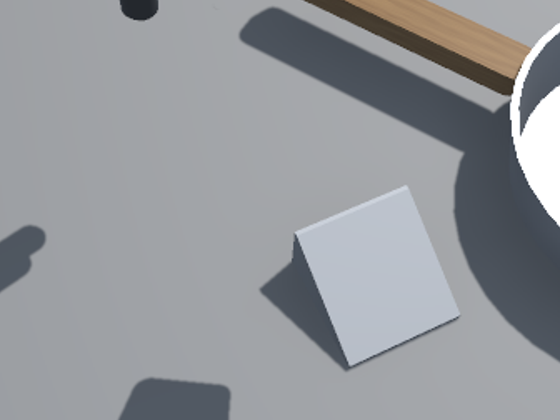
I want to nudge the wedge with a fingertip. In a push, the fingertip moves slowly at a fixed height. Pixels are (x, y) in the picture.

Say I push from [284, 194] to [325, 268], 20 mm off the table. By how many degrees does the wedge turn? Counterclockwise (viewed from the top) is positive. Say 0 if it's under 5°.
35
